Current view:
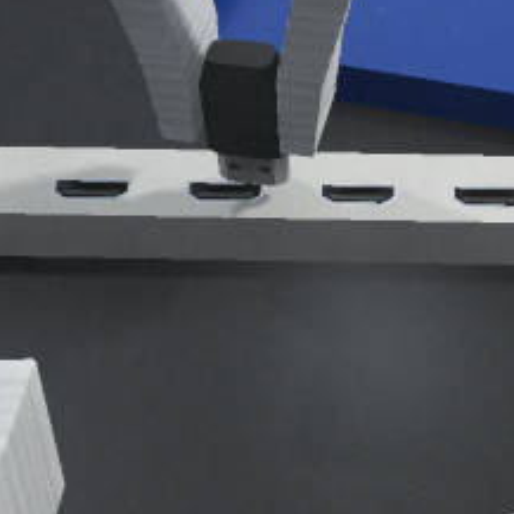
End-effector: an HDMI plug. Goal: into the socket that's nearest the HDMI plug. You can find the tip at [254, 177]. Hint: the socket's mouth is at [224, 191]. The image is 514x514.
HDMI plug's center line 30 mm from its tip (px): [240, 52]
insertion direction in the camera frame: [-0.03, 0.66, 0.75]
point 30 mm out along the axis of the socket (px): [211, 70]
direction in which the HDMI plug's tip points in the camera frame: [-0.01, 0.66, 0.75]
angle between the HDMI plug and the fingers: 1 deg
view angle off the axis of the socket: 49 deg
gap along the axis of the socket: 3.7 mm
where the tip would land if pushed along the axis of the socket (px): [255, 191]
